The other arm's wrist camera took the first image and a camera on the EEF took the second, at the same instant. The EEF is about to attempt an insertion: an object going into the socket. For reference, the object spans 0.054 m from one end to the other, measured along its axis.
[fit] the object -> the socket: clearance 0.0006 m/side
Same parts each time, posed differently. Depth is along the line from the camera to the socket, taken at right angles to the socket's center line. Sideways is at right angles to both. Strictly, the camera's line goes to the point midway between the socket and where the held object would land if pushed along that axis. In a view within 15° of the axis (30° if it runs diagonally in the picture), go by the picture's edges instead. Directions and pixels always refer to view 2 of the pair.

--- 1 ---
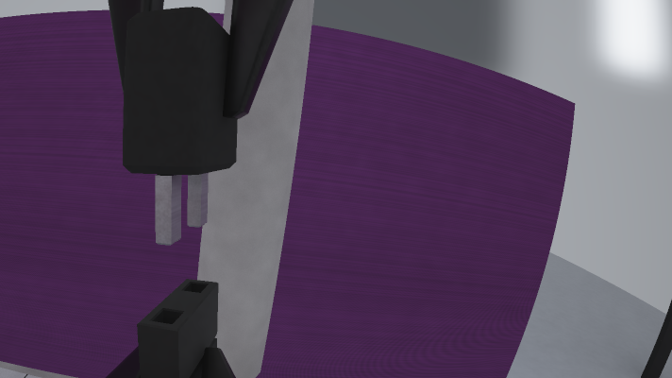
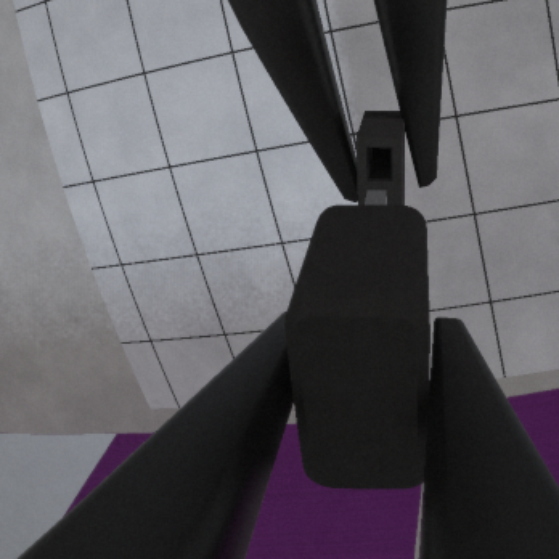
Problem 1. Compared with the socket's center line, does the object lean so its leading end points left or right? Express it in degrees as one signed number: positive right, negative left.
0.0
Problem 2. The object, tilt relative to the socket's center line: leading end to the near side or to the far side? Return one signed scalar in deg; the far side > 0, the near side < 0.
0.0
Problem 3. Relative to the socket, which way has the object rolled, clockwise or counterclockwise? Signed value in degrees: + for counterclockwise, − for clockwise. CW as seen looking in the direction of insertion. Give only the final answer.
0.0
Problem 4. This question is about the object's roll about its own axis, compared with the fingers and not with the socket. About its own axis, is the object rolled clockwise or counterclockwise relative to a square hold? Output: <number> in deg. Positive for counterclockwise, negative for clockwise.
0.0
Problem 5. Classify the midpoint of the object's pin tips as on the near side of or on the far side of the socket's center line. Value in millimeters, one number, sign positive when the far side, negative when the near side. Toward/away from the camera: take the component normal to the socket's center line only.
2.5
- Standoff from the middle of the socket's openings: 18.0 mm

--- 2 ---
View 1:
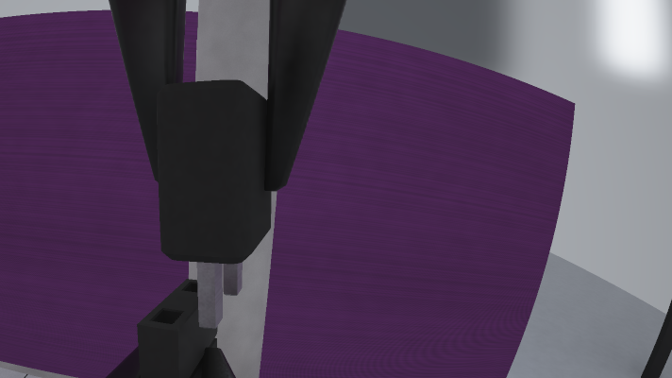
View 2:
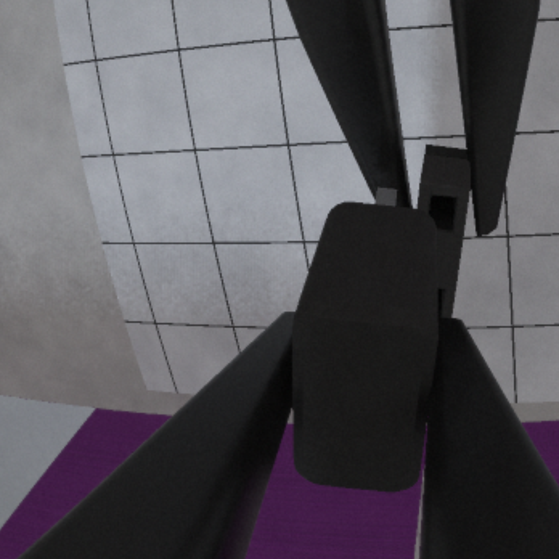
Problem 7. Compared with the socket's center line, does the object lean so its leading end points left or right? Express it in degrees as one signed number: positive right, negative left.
-2.4
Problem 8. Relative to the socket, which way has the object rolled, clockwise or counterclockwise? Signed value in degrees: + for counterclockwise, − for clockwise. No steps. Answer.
0.0
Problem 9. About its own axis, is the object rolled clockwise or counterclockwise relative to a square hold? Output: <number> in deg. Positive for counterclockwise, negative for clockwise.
-5.9
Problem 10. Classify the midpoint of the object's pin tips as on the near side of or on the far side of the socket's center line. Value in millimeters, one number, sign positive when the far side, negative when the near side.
-0.8
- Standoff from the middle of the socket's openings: 0.2 mm

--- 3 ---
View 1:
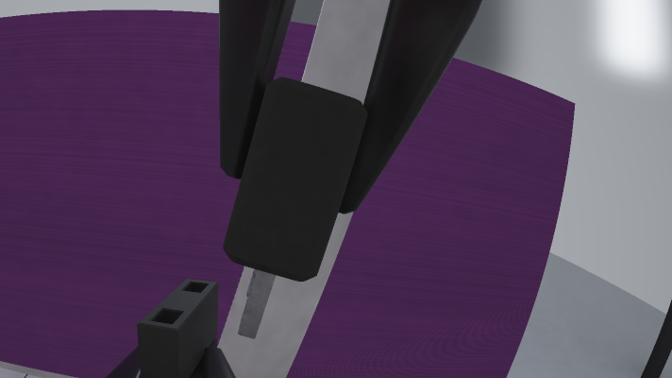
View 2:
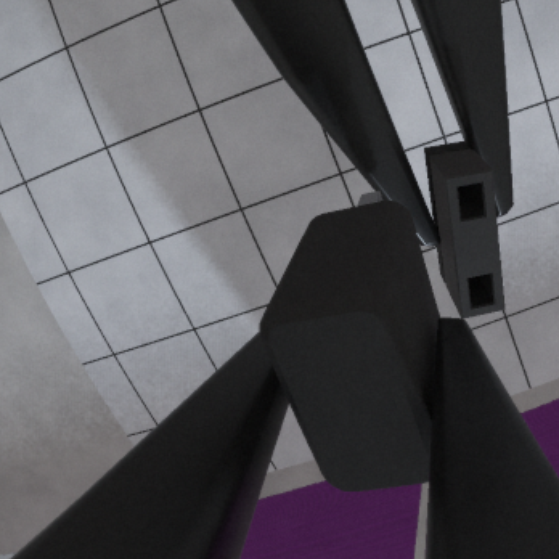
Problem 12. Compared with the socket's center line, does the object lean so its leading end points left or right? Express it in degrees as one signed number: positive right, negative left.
12.8
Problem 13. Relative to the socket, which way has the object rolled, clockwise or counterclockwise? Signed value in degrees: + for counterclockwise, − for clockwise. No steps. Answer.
6.9
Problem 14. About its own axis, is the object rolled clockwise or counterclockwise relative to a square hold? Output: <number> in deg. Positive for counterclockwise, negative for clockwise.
14.4
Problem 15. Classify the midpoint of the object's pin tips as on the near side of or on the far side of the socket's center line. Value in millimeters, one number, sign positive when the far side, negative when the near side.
-8.7
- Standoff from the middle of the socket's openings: 0.7 mm

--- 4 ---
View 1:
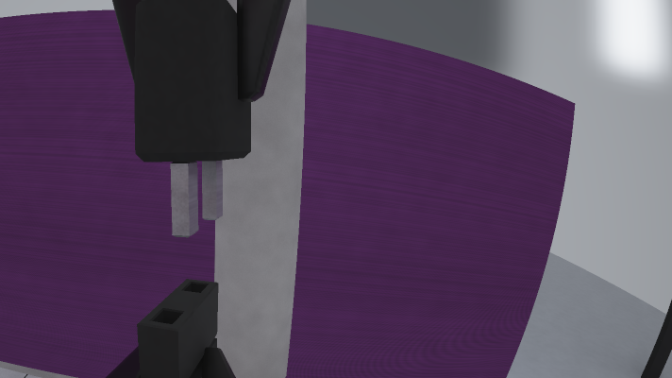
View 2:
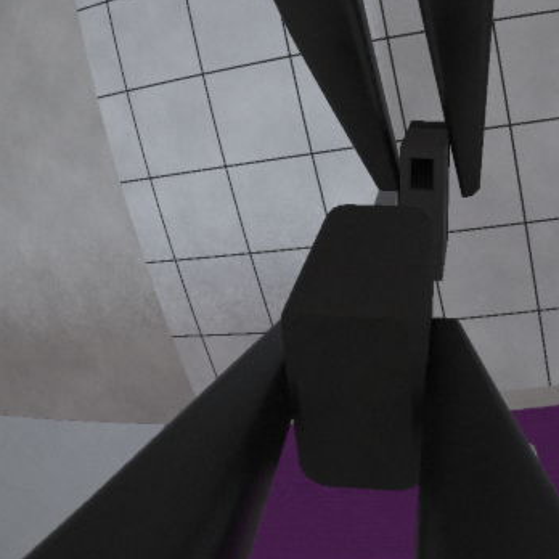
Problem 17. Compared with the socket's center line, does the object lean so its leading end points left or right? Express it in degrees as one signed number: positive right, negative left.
-2.1
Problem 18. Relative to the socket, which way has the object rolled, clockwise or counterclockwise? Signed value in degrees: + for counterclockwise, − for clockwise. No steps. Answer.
0.0
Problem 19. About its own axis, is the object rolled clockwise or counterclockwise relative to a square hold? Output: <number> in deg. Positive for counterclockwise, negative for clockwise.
0.0
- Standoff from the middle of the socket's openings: 21.0 mm

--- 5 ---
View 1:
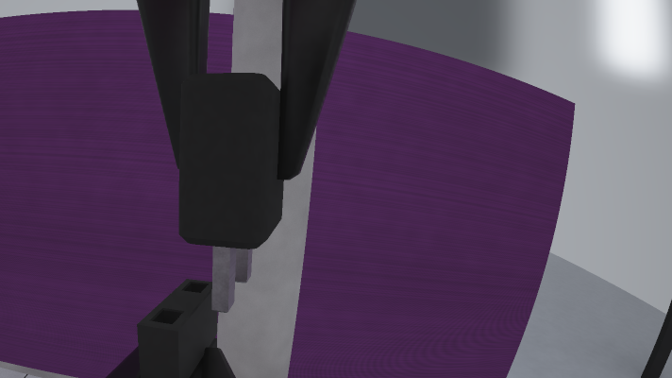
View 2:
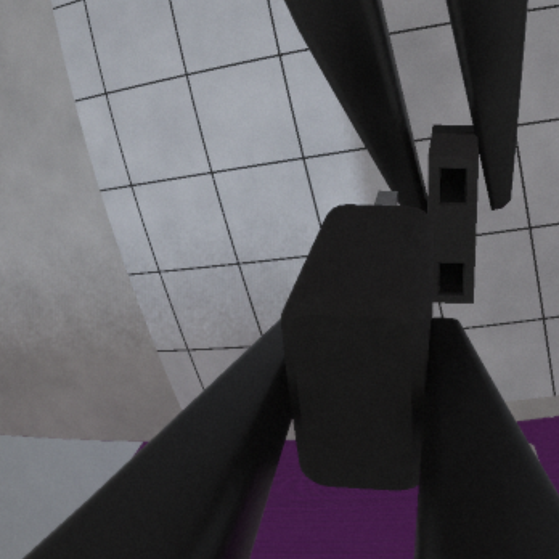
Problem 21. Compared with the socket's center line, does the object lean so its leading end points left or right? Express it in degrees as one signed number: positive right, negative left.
0.0
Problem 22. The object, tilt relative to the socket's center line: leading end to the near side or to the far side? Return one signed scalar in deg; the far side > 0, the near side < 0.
0.0
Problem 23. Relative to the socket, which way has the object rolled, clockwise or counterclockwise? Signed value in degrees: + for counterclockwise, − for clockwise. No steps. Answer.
0.0
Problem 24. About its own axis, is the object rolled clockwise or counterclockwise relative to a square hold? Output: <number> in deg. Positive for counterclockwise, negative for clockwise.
0.0
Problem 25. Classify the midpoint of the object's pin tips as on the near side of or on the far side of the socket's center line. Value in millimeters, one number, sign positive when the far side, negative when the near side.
4.8
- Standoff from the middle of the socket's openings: 2.7 mm
